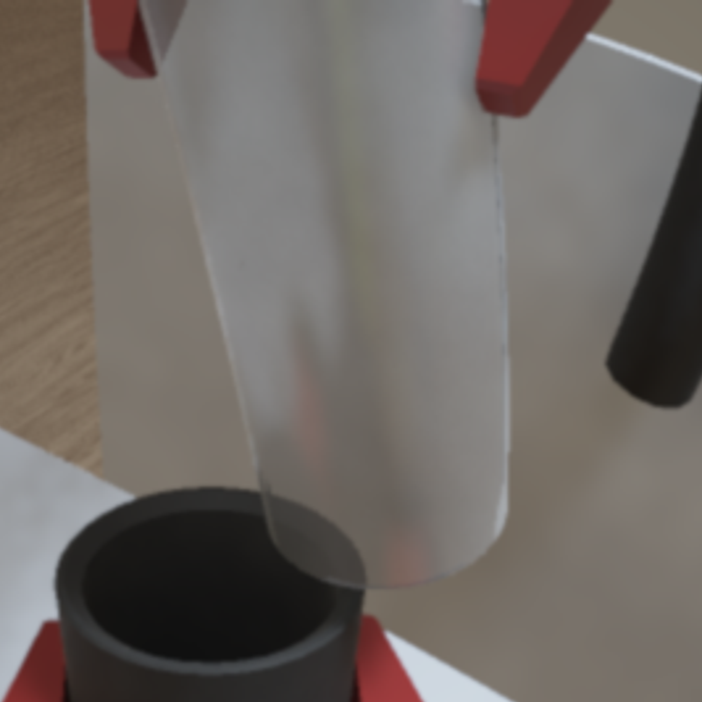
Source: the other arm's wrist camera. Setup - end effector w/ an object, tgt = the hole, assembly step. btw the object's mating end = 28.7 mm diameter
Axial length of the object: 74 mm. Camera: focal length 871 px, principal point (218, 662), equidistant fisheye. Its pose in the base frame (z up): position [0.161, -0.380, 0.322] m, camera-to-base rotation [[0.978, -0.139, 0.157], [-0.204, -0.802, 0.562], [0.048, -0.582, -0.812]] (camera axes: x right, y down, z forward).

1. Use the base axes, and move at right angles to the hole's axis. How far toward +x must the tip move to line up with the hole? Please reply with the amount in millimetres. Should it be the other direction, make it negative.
-20.9
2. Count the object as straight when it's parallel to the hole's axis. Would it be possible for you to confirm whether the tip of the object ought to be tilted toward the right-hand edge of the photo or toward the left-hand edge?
It ought to be tilted toward the left-hand edge.
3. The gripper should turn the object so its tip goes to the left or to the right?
So the tip goes to the left.
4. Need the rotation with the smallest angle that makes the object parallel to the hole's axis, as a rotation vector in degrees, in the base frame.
[-5, 13, -3]
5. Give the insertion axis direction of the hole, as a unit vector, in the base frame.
[0.00, -0.21, -0.98]
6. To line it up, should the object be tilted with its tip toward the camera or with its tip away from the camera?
Tilt it 9° with its tip toward the camera.
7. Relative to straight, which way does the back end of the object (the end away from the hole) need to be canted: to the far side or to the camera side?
Far side
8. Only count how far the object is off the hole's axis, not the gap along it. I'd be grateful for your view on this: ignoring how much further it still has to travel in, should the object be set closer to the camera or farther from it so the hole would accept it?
closer
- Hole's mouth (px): (210, 564)
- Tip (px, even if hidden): (387, 509)
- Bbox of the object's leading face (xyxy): [280, 445, 493, 585]
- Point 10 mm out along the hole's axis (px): (210, 494)
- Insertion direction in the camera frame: [0.00, 0.74, 0.67]
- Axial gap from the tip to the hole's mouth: 7.4 mm
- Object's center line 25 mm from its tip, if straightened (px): (411, 310)
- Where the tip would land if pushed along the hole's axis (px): (380, 559)
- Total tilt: 14 degrees
